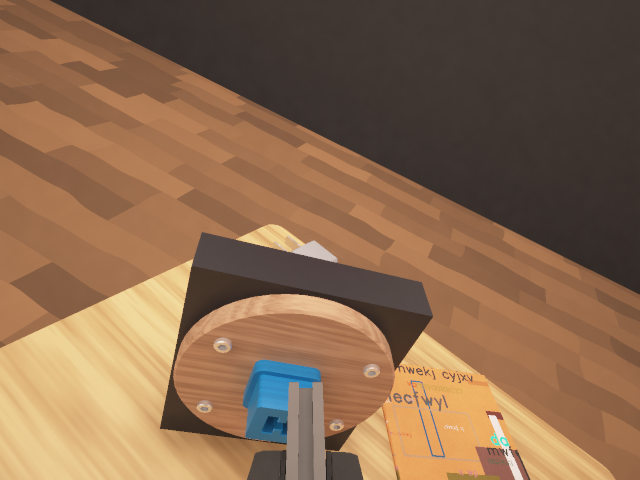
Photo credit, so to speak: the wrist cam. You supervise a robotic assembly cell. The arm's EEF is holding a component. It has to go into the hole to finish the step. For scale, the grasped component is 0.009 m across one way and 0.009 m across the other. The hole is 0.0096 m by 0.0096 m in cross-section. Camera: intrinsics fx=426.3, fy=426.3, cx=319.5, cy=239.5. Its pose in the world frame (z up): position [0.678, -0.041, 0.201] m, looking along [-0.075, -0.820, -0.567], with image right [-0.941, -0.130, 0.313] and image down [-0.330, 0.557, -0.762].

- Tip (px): (305, 390)
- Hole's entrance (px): (279, 426)
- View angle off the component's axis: 57.2°
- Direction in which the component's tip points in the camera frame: [-0.03, -0.61, 0.79]
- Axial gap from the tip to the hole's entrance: 4.0 mm
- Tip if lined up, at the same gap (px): (279, 439)
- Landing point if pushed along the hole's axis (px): (305, 378)

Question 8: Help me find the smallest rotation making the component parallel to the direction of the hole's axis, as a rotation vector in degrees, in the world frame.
[1, 0, 0]

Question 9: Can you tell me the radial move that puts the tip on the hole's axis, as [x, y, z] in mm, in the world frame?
[0.2, 0.0, -26.9]

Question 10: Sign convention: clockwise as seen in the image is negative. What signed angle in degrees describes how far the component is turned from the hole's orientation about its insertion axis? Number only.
16.3

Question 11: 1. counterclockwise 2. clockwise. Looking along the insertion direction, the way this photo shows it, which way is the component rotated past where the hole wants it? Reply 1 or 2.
1

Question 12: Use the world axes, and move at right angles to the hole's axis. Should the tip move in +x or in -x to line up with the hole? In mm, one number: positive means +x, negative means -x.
0.2

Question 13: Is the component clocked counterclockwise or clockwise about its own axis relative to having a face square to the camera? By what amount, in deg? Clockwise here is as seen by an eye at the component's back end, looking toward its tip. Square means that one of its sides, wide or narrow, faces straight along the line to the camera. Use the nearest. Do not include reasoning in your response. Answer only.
Clockwise, 0.8°

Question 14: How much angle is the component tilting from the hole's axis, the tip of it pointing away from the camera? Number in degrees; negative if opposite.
-0.4

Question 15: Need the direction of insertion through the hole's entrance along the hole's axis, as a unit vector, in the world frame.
[0.18, -0.98, 0.00]

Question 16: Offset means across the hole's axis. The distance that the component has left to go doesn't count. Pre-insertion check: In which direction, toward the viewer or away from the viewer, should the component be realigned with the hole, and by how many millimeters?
Away from the viewer, 25.9 mm

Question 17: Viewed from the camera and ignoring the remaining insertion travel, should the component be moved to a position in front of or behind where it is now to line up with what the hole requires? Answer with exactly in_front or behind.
behind
